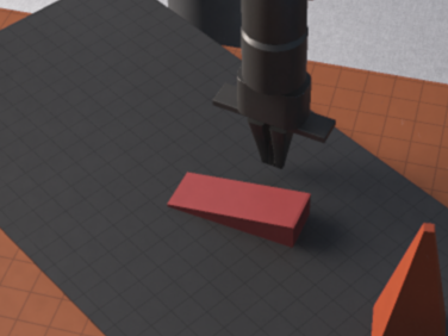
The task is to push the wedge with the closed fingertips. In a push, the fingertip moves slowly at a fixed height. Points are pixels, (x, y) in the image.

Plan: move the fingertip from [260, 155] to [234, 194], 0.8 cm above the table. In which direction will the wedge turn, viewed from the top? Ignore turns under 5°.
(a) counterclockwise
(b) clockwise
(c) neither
a

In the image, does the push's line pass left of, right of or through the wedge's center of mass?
Left of it

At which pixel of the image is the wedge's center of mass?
[254, 208]

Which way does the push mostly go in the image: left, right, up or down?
down
